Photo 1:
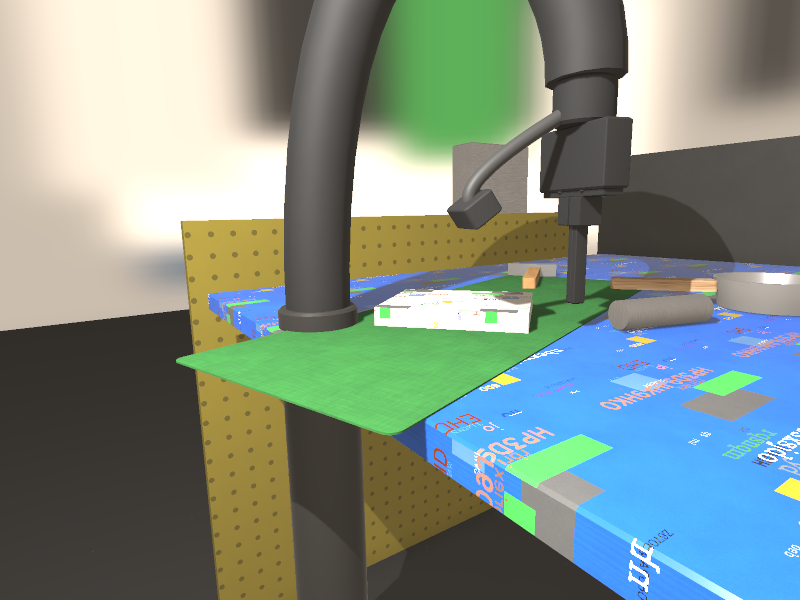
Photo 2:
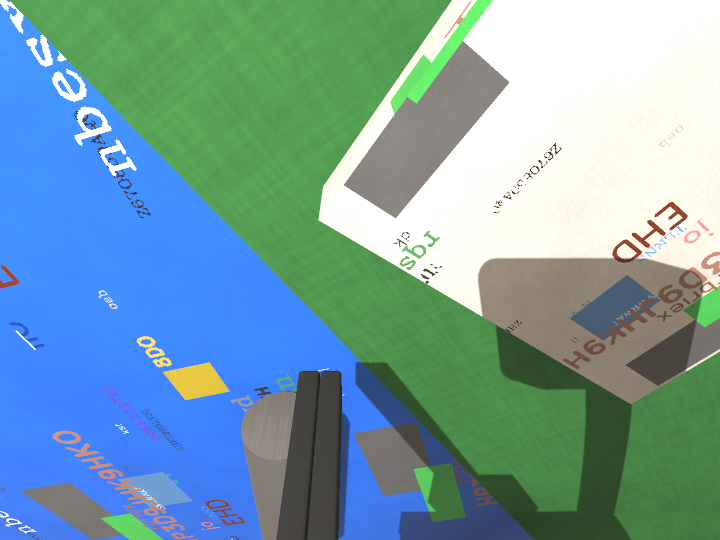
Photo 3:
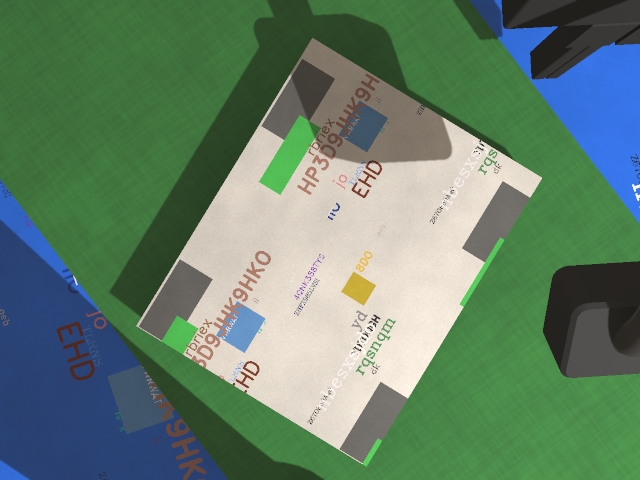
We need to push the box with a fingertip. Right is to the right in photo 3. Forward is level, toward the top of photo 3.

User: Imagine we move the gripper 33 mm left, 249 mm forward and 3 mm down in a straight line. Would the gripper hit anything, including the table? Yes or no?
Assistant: Yes
